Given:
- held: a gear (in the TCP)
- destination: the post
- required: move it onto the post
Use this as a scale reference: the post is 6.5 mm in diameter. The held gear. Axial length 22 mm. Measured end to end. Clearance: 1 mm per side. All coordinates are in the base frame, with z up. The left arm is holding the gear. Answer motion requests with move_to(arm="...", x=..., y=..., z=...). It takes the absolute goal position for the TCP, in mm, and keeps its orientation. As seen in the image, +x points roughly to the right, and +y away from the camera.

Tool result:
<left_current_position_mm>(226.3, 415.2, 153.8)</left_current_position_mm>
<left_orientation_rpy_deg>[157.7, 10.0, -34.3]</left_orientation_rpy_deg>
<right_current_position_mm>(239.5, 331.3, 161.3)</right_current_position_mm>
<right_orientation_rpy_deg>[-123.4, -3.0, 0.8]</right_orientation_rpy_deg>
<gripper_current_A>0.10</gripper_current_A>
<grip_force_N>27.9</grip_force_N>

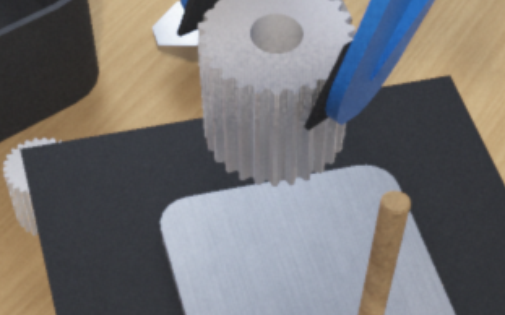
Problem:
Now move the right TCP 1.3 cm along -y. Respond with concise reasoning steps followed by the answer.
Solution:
Now at (239.5, 331.3, 161.3)
Move by (0.0, -13.0, 0.0)
x: 239.5 + 0.0 = 239.5
y: 331.3 - 13.0 = 318.3
z: 161.3 + 0.0 = 161.3
So: move_to(arm="right", x=239.5, y=318.3, z=161.3)
